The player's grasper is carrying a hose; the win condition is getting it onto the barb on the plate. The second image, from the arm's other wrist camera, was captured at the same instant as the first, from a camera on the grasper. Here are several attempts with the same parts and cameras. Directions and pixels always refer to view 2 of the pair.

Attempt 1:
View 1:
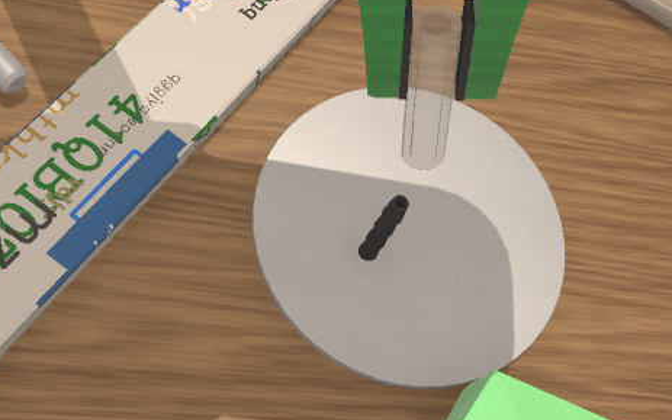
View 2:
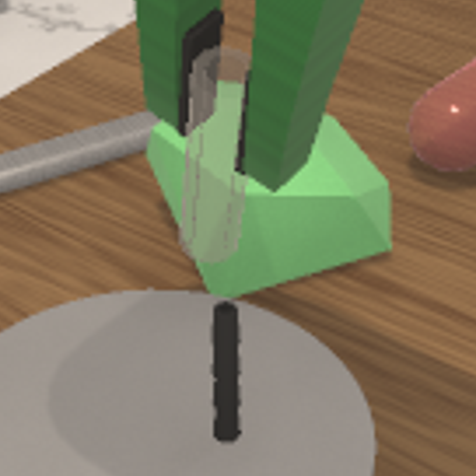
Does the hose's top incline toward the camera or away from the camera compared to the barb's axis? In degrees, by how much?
16 degrees toward
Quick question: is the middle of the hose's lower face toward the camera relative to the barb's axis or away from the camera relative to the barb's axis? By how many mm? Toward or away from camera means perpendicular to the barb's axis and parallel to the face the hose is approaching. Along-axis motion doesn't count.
2.4 mm toward
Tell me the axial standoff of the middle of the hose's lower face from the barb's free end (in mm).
13.4

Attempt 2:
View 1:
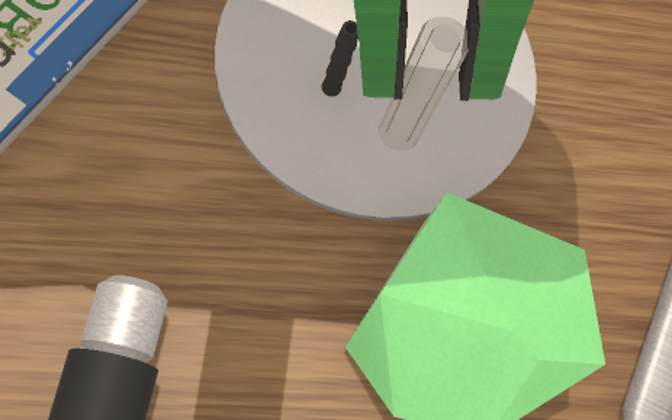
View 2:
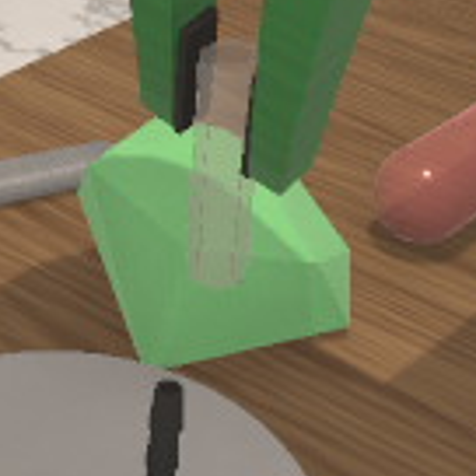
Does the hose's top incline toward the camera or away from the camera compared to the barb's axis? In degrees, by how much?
2 degrees toward
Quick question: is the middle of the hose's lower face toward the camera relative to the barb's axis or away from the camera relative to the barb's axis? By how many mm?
21.7 mm away
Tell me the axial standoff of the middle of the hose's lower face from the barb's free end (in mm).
1.4

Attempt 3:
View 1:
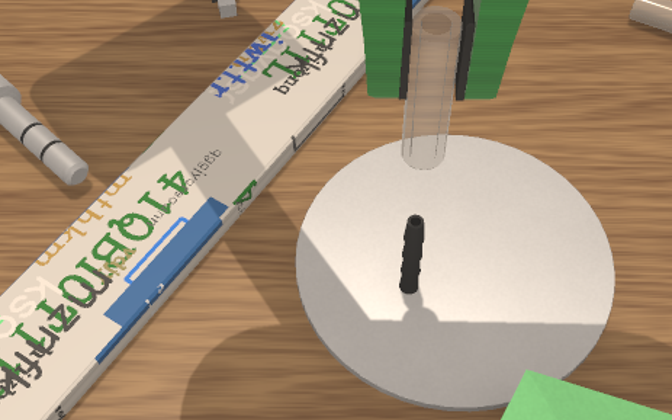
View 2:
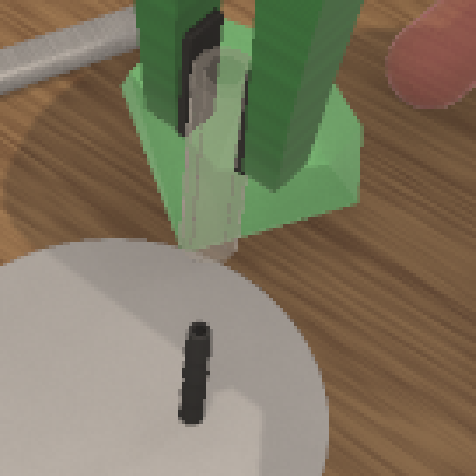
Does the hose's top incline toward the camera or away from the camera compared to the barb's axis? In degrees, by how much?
0 degrees
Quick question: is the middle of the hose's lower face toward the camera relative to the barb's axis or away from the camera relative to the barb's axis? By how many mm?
0.0 mm
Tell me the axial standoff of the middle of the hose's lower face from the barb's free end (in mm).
20.8

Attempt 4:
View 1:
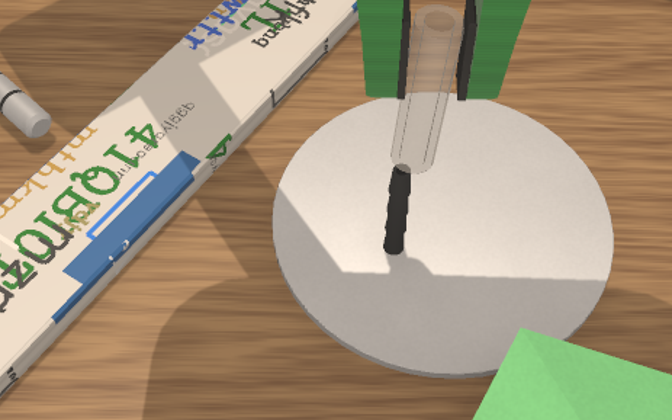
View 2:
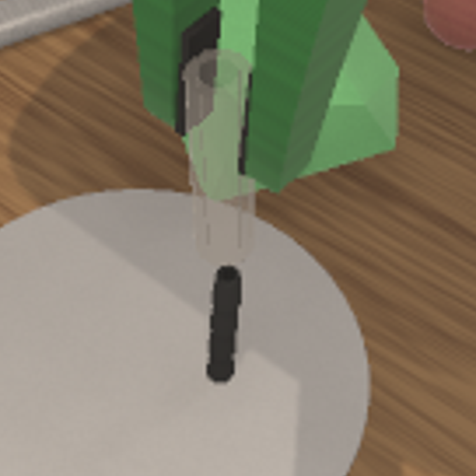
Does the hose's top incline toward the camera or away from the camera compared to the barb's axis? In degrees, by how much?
0 degrees
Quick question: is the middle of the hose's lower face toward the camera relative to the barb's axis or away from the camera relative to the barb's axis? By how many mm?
1.4 mm away
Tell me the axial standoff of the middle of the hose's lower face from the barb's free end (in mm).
4.6

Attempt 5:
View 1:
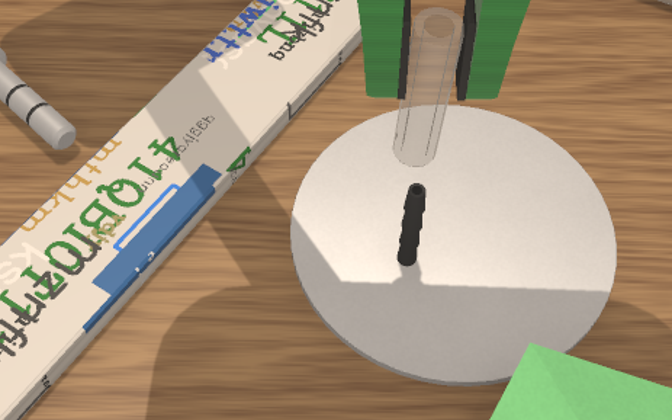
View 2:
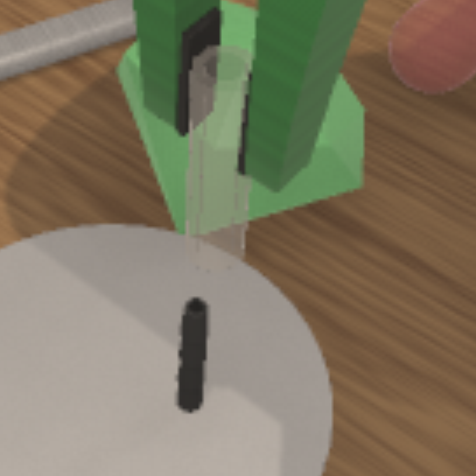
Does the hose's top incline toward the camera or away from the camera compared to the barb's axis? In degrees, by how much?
2 degrees away
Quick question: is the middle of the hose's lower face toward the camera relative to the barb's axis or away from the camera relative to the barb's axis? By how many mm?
0.3 mm toward
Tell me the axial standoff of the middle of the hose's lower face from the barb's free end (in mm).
13.0
